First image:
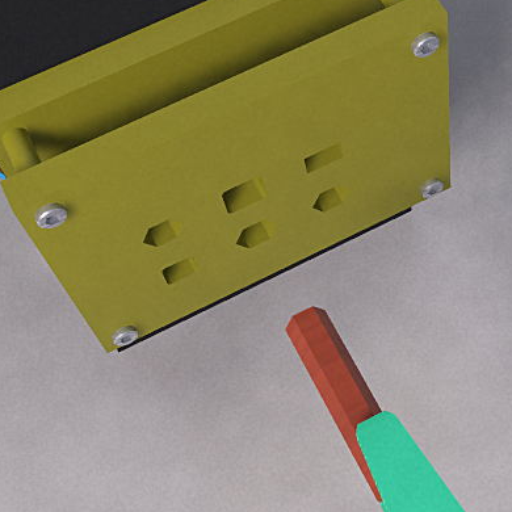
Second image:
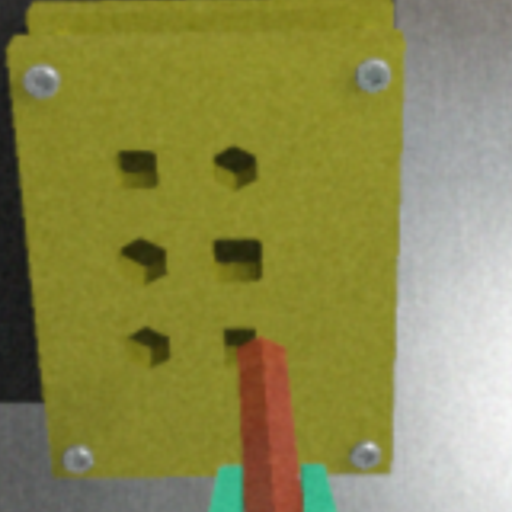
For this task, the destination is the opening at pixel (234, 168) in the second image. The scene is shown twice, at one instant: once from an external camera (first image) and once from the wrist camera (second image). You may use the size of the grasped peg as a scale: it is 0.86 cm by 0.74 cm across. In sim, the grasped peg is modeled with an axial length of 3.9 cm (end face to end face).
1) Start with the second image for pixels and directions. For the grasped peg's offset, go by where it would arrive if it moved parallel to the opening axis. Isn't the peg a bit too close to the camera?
No
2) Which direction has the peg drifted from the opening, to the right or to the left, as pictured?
It has drifted to the right.
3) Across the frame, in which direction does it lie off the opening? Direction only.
right
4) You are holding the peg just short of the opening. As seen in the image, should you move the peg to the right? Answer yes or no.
No
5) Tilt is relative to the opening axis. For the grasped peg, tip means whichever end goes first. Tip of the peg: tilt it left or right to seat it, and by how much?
Right by 2°
